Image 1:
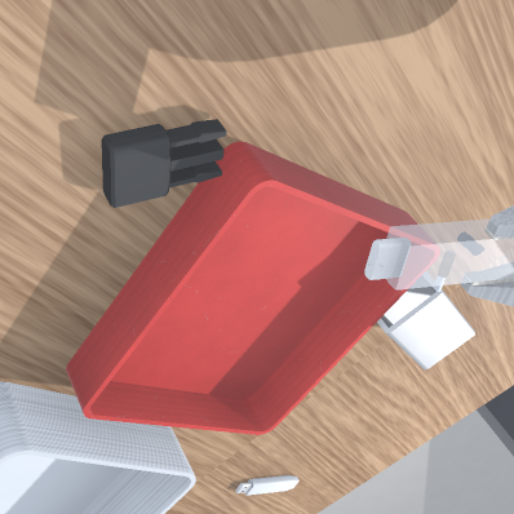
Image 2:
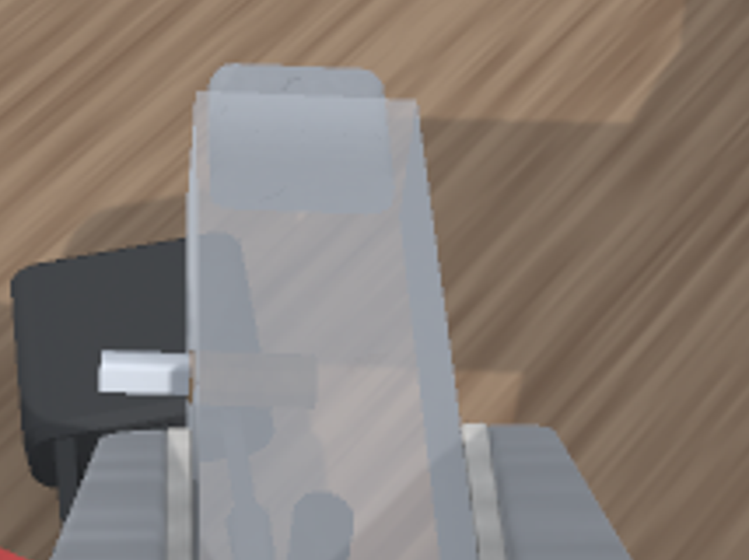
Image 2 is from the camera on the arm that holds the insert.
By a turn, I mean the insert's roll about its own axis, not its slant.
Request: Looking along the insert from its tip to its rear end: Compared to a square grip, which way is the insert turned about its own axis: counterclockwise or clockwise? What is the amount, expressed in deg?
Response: Counterclockwise, 5°

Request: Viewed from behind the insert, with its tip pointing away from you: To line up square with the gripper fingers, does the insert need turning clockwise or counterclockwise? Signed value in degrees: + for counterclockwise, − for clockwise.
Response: 5

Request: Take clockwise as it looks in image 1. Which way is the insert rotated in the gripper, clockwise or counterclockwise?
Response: Counterclockwise
